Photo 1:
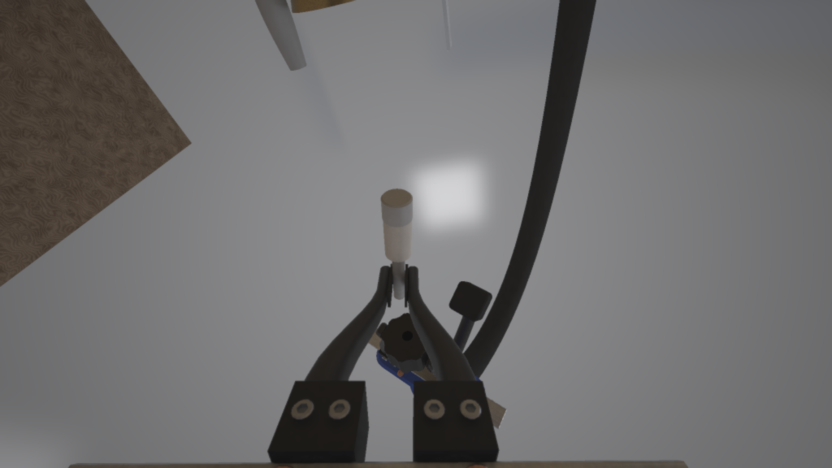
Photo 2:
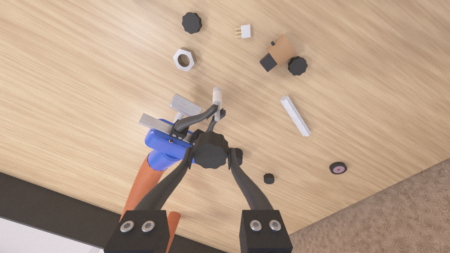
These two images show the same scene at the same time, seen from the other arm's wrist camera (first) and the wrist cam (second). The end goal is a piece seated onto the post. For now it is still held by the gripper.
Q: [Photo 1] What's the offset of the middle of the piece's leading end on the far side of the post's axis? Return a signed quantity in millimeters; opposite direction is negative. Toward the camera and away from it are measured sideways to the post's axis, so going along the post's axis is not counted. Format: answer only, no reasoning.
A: -2.7

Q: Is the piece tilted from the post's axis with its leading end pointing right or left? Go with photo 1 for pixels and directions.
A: Left

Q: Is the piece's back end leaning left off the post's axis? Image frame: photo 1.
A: No

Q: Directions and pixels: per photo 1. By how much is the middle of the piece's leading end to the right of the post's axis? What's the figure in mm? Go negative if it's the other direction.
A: 3.6

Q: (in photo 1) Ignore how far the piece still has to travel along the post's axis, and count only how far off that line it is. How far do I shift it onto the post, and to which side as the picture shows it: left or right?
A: 3.6 mm to the left

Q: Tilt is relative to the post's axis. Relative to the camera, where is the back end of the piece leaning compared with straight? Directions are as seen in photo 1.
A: Away from the camera

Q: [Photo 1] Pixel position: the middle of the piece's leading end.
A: (407, 335)

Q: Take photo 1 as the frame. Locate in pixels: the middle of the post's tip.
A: (399, 295)

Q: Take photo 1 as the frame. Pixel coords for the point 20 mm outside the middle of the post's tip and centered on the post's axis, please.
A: (400, 319)

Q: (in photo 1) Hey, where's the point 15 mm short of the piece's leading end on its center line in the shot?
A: (411, 348)

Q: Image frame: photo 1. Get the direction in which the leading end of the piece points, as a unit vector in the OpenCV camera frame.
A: [-0.11, -0.69, -0.72]

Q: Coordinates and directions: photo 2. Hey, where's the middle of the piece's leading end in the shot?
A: (211, 144)

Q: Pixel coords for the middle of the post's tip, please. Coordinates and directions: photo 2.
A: (217, 119)

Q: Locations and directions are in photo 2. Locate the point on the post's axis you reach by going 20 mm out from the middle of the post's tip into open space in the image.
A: (217, 134)

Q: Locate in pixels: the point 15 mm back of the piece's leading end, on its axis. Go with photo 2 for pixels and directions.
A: (209, 157)

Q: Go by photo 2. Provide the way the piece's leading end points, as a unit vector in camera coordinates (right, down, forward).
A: [0.04, -0.59, 0.81]

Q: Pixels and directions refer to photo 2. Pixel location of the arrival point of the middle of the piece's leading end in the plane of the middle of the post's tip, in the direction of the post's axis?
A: (212, 119)

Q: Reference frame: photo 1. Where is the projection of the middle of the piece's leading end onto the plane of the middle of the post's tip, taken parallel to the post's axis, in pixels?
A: (407, 300)
